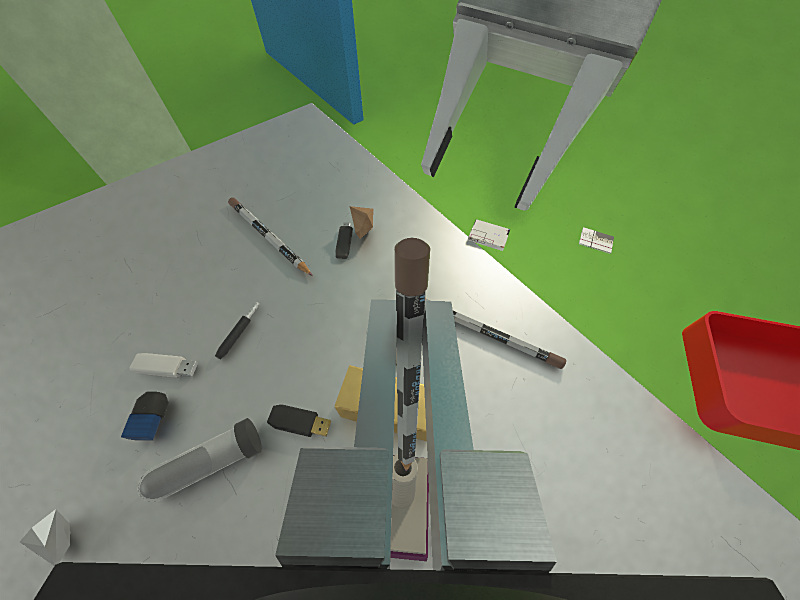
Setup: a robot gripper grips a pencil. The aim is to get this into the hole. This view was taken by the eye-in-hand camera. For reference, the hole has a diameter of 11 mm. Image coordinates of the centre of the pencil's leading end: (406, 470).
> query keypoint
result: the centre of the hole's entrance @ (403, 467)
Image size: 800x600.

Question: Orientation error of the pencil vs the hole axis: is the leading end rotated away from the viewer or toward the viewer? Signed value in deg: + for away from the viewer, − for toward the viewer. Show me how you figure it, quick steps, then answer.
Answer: If it were straight, the pencil would be seen about 25° from end-on
It's seen about 22° from end-on
Its tail end leans 25 - 22 = 3° toward the viewer, so its leading end points away from the viewer
So: 3
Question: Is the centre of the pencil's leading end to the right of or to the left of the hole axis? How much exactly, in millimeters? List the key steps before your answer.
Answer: Leading end at (406, 470), hole at (403, 467)
Gap along the axis ≈ 20.2 mm
Pushed straight in, it lands at (405, 486)
Its miss has a component of 3.5 px to the right
Scale that way ≈ 1.65 px/mm
Offset = 3.5 / 1.65 = 2.1 mm
So: right, 2.1 mm
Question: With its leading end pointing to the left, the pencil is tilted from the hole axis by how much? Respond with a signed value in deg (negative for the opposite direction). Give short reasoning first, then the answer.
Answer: Leading end at (406, 470)
50 mm back along its center line: (407, 425)
If it were straight, that would be at (410, 419)
The difference has a component of 2.0 px to the left
At about 2.16 px/mm, that's 2.0 / 2.16 = 0.9 mm
Its tail end leans asin(0.9 / 50) = 1° that way, so its leading end points to the right
So: -1
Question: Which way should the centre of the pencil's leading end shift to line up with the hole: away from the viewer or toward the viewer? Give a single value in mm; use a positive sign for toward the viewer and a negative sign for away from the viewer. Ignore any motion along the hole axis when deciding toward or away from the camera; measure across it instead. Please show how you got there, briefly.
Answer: Leading end at (406, 470), hole at (403, 467)
Gap along the axis ≈ 20.2 mm
Pushed straight in, it lands at (405, 486)
Its miss has a component of 18.6 px toward the viewer
Scale that way ≈ 1.68 px/mm
Offset = 18.6 / 1.68 = 11.1 mm
So: -11.1
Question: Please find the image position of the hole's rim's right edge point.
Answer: (411, 468)
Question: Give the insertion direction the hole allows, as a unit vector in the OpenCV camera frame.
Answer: [-0.02, 0.78, 0.63]
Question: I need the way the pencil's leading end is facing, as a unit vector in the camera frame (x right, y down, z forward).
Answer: [0.00, 0.73, 0.68]
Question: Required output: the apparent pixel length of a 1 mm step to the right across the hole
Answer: 1.6
